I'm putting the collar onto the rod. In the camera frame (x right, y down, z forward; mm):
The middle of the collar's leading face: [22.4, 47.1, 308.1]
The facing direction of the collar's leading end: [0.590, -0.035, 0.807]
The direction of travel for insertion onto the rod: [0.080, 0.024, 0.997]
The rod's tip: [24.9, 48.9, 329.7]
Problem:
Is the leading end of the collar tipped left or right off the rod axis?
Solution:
Right

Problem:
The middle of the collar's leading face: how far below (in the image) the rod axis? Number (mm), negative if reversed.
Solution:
-1.3

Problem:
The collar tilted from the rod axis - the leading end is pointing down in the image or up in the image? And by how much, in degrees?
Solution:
Up, 3.1°

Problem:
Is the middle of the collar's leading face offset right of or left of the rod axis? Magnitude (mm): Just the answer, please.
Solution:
Left, 0.8 mm
